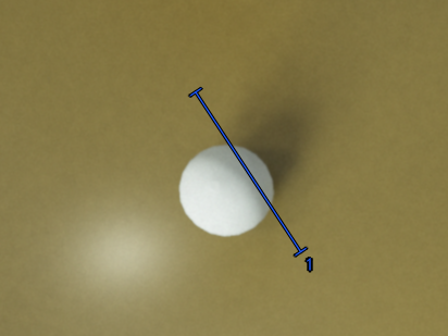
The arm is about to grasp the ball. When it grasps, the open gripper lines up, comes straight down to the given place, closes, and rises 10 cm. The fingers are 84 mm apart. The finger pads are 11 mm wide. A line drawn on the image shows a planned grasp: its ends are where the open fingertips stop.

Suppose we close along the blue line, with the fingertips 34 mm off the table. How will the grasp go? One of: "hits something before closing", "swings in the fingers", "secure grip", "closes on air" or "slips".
slips
